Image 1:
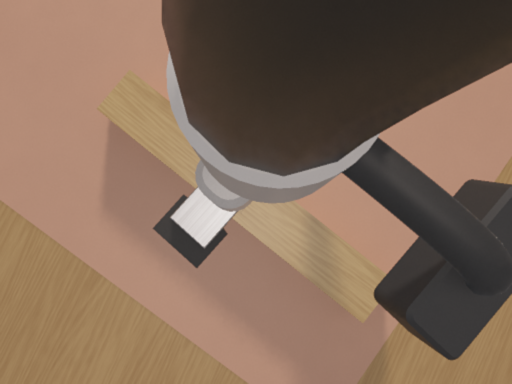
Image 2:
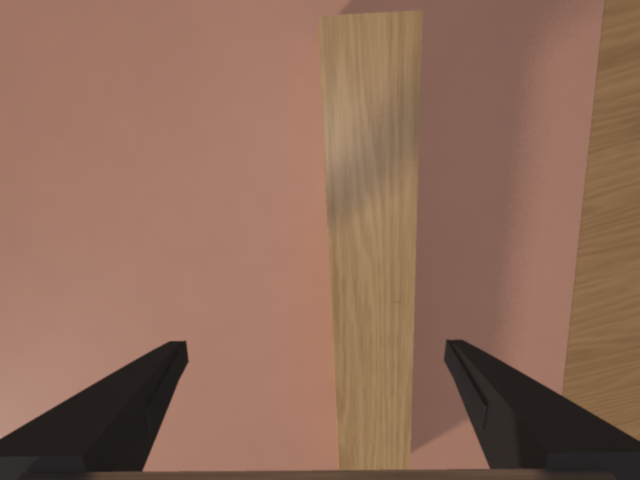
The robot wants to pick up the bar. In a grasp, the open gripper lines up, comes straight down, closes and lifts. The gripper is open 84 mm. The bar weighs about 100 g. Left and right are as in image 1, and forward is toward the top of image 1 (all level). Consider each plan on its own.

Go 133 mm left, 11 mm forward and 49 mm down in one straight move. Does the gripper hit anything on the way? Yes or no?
Yes

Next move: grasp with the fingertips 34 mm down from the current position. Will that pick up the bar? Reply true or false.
true

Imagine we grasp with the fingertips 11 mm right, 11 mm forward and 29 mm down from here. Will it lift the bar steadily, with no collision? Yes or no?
No

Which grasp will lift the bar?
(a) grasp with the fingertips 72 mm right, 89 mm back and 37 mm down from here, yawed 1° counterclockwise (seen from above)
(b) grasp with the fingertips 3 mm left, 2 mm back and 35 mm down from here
(b)

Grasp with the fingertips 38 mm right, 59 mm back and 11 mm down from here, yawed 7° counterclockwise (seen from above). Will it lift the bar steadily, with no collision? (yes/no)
no

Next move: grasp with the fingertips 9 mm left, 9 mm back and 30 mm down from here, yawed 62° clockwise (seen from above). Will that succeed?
No

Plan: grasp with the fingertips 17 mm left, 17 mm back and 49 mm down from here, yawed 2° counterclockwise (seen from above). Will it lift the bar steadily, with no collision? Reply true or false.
false

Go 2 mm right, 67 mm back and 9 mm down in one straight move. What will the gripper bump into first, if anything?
Nothing

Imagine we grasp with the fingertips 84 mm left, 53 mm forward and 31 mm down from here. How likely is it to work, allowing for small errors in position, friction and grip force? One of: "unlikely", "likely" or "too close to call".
likely

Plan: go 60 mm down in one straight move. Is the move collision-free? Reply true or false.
false
